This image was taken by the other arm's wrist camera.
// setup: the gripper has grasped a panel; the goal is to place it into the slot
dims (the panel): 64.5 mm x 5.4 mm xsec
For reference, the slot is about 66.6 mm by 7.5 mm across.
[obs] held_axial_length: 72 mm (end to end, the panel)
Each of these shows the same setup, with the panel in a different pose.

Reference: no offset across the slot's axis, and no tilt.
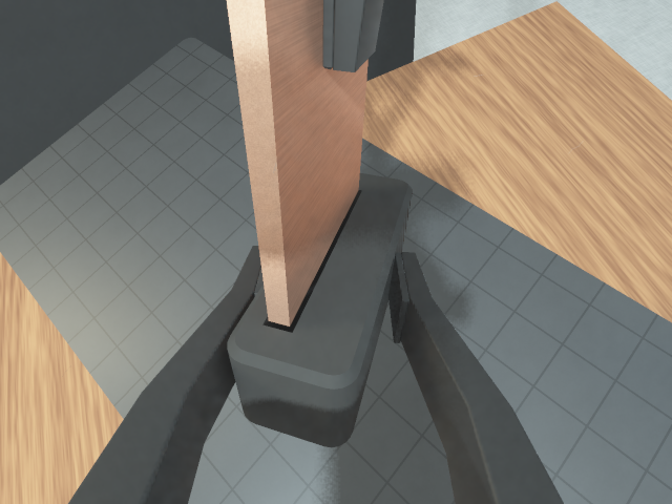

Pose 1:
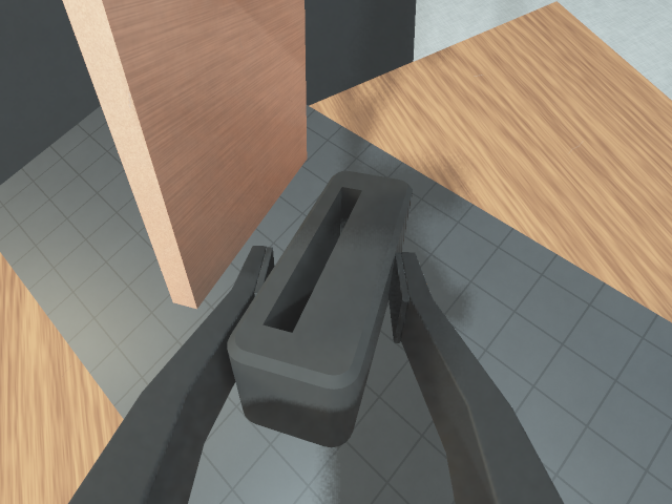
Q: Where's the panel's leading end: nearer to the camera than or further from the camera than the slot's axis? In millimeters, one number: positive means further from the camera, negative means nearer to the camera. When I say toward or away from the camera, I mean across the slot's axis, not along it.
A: -5
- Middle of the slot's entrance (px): [322, 243]
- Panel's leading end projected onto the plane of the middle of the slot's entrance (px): [260, 257]
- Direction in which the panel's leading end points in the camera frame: [-0.04, 0.75, 0.66]
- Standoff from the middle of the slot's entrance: 14 mm

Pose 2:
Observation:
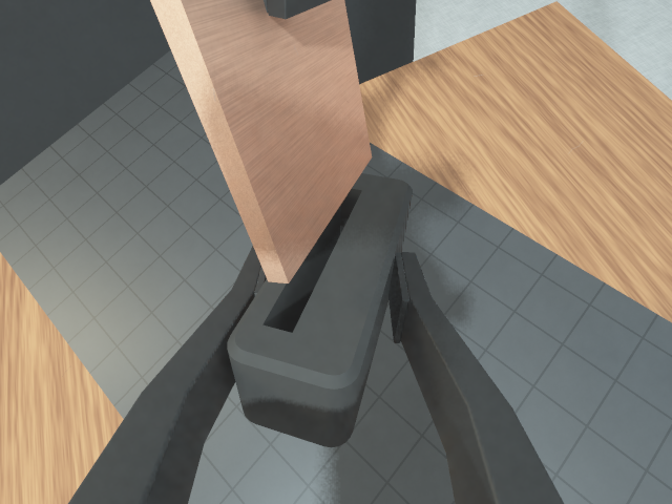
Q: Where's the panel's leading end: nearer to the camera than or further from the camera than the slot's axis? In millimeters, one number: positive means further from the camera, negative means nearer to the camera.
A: 2
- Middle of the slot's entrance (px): [322, 243]
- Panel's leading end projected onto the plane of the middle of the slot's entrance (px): [330, 238]
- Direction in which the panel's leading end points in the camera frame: [0.22, 0.79, 0.57]
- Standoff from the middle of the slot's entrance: 11 mm

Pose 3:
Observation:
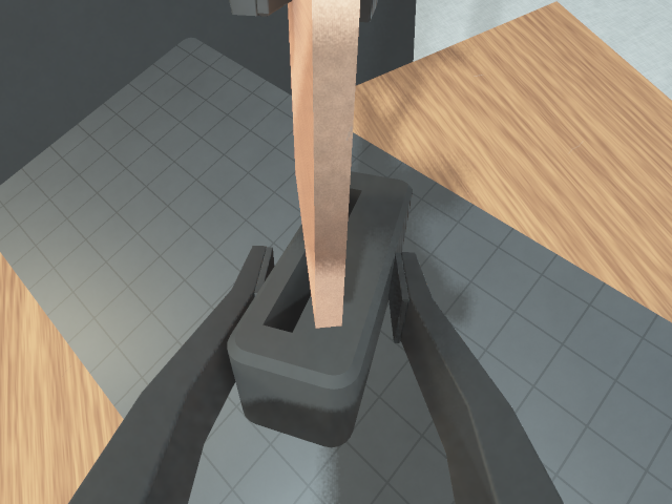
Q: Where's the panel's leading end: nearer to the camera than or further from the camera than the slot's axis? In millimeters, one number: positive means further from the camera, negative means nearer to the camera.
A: -7
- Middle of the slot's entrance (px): [322, 243]
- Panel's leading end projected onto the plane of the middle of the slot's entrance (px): [313, 259]
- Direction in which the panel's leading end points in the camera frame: [-0.03, 0.76, 0.64]
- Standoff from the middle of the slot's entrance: 10 mm

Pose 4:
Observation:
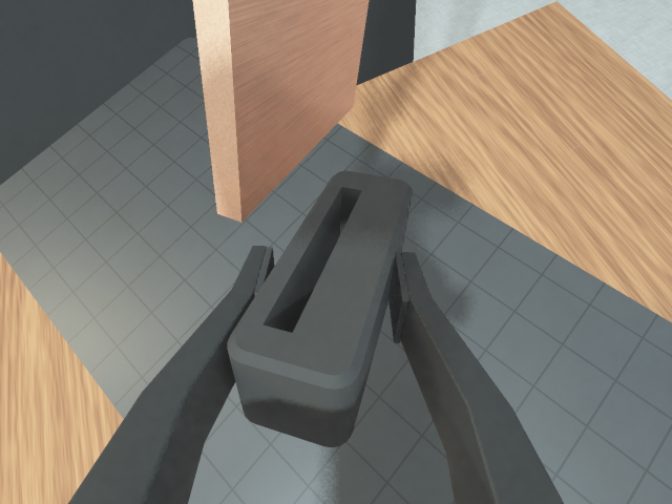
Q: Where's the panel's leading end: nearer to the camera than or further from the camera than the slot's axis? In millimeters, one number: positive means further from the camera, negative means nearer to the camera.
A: 2
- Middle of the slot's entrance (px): [322, 243]
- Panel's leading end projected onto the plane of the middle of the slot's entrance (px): [303, 239]
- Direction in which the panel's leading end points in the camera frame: [-0.12, 0.73, 0.68]
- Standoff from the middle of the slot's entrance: 29 mm
